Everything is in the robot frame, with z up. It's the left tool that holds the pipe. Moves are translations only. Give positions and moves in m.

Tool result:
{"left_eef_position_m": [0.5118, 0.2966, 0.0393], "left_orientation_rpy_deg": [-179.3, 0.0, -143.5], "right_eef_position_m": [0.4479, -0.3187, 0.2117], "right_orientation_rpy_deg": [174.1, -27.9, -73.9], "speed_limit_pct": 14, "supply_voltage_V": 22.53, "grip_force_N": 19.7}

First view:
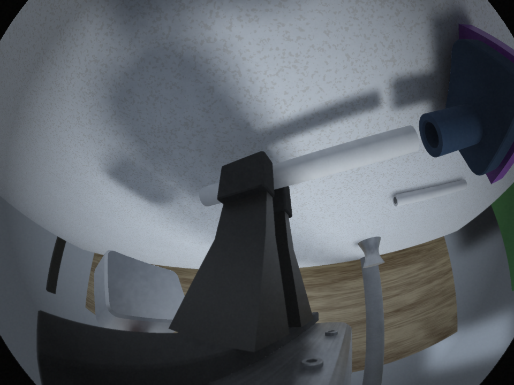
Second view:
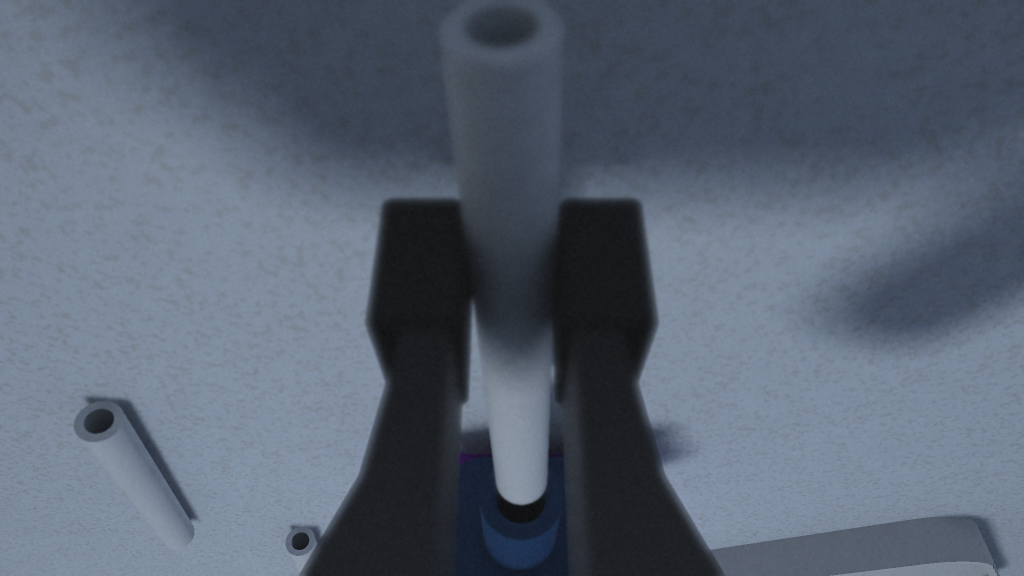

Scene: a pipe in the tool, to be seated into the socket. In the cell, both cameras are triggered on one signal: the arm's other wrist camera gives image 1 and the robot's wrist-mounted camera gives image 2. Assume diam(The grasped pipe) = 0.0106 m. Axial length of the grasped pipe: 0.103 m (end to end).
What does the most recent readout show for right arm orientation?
[174.1, -27.9, -73.9]
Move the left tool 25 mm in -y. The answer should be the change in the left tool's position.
[0.0000, -0.0250, 0.0000]
